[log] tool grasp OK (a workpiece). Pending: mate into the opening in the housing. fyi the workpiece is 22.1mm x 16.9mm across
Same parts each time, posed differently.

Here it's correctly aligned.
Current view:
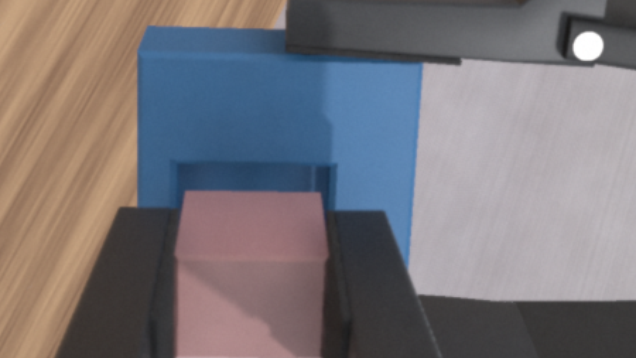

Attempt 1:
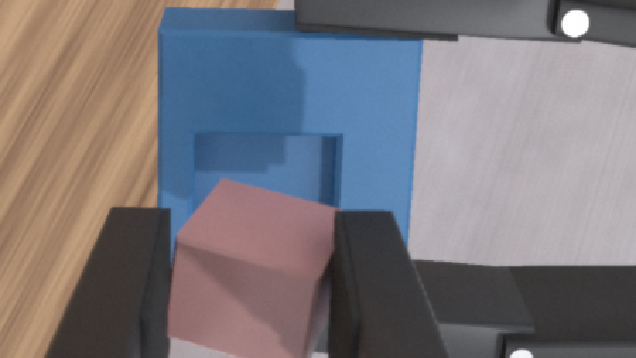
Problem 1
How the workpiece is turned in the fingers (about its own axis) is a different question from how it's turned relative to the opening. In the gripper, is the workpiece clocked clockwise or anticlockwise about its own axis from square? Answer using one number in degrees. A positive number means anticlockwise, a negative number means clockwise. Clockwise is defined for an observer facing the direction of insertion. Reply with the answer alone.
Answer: -7
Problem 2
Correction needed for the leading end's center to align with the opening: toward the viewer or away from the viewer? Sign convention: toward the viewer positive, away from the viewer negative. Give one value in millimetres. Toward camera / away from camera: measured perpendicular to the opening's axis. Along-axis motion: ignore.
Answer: 0
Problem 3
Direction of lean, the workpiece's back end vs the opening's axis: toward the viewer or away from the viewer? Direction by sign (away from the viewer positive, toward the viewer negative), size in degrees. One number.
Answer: -1
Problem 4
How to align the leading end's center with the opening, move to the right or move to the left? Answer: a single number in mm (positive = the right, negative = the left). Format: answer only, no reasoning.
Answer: -2
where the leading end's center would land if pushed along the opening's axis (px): (276, 191)

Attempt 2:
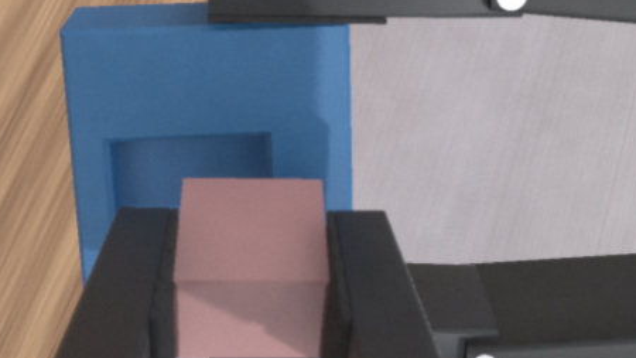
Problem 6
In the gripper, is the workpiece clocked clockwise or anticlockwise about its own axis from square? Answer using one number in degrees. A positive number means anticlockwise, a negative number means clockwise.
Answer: 0
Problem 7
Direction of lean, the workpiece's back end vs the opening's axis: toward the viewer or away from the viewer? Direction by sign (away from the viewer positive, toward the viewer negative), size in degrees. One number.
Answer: 18
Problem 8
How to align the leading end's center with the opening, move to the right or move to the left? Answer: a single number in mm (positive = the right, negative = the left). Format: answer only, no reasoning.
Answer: -10
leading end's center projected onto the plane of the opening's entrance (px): (251, 199)
